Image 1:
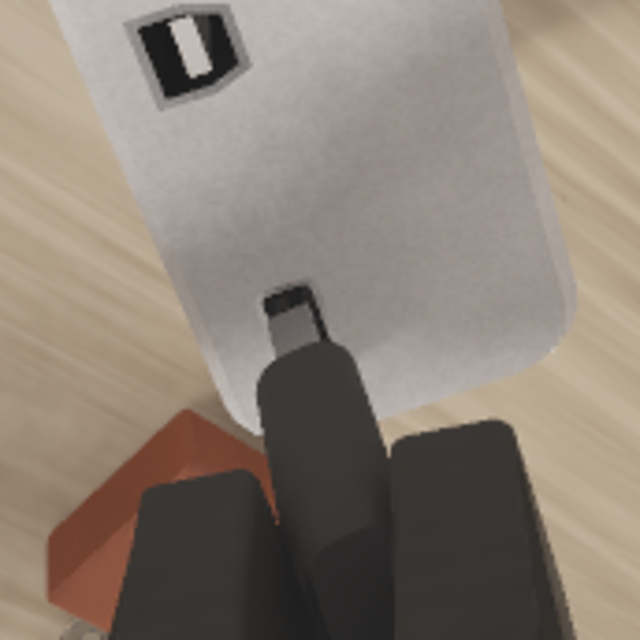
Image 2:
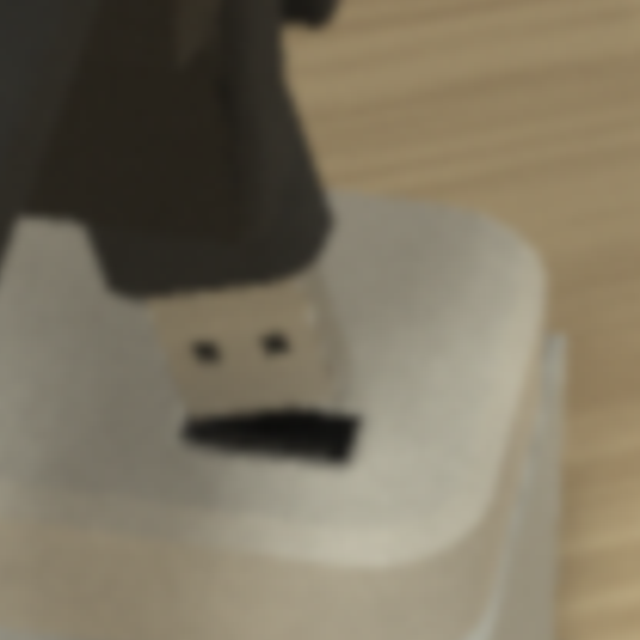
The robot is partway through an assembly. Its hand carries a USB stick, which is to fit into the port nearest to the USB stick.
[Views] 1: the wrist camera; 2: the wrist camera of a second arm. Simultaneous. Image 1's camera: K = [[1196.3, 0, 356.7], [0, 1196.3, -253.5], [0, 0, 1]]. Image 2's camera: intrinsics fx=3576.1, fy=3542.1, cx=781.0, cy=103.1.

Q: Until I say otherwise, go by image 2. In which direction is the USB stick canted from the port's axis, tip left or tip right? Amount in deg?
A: right, 16 deg

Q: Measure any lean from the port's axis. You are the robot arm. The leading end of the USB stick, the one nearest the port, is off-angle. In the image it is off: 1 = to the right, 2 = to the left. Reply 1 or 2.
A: 1

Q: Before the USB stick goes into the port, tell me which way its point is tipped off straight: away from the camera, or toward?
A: Toward

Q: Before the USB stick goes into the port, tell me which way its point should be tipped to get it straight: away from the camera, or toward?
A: Away

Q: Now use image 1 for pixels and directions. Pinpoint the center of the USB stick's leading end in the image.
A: (305, 364)

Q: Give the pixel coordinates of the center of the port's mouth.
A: (301, 335)

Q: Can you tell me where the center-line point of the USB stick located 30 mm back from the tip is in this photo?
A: (358, 559)

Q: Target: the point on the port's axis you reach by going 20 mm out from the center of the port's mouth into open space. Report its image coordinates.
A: (325, 511)

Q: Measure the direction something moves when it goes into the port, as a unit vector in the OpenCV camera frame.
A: [-0.15, -0.33, 0.93]

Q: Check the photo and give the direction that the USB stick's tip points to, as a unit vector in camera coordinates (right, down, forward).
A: [-0.18, 0.01, 0.98]

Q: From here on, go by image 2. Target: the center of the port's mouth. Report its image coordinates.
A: (271, 428)

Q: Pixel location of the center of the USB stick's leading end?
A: (271, 393)

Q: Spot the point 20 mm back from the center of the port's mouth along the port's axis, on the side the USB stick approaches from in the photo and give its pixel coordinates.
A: (265, 225)

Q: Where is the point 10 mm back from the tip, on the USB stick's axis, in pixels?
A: (231, 281)

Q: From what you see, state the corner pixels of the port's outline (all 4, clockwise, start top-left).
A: (194, 392), (364, 416), (348, 465), (176, 441)

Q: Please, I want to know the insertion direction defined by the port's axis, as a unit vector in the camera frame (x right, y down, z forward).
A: [-0.07, 0.78, 0.63]

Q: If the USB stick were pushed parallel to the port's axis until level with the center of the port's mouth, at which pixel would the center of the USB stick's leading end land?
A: (272, 429)

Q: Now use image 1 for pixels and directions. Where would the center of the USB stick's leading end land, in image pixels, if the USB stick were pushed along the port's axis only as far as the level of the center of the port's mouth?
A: (301, 336)
